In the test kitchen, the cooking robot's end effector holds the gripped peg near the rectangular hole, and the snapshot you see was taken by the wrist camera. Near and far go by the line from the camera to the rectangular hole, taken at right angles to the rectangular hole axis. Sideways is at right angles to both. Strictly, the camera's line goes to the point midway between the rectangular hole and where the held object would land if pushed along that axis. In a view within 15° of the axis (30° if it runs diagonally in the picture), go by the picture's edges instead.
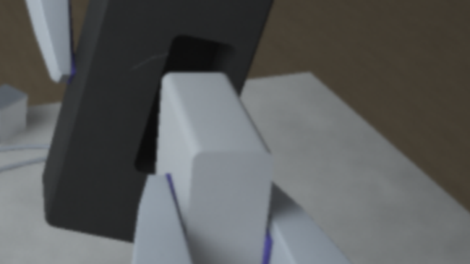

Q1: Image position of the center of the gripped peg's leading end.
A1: [190, 147]
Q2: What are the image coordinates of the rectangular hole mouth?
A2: [183, 110]
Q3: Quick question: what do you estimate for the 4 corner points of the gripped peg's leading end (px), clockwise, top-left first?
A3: [162, 72], [229, 73], [216, 216], [153, 216]
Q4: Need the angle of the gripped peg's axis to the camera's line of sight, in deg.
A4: 26°
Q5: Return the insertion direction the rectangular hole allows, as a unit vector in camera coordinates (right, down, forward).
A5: [0.02, -0.40, 0.91]
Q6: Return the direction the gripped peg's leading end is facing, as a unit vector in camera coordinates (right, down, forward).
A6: [0.04, -0.39, 0.92]
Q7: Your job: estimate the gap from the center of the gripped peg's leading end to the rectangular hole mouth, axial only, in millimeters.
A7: 12 mm
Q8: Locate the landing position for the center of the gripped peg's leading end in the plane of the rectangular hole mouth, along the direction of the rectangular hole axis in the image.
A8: [180, 122]
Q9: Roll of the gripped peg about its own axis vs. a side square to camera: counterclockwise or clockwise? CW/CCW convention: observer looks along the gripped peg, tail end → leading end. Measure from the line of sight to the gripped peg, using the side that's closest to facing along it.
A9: Clockwise
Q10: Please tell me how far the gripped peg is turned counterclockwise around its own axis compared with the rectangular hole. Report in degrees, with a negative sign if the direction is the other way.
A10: 13
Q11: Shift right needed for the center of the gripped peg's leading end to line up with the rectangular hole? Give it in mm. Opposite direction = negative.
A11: 2
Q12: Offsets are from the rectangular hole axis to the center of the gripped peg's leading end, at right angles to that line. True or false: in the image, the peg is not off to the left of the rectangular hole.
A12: False
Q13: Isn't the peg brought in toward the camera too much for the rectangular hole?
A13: No
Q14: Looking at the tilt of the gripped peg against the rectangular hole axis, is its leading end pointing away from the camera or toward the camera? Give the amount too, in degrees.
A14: Away, 1°
